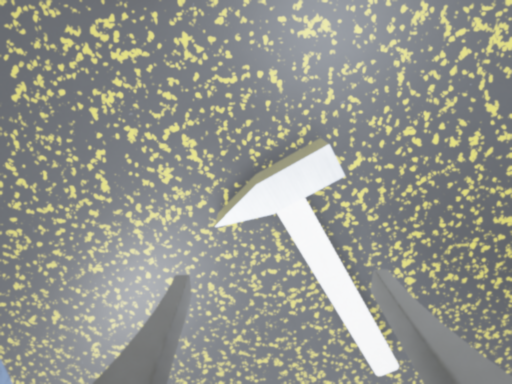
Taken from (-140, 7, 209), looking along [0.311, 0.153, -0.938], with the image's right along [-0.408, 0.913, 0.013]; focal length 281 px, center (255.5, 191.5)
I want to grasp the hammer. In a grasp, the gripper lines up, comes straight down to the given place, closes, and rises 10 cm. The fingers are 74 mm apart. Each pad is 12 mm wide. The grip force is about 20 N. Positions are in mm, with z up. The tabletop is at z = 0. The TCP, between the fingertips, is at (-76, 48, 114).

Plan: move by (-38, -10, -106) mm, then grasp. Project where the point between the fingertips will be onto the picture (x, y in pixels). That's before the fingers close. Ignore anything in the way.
(277, 141)

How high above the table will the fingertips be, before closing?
9 mm

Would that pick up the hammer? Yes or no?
No
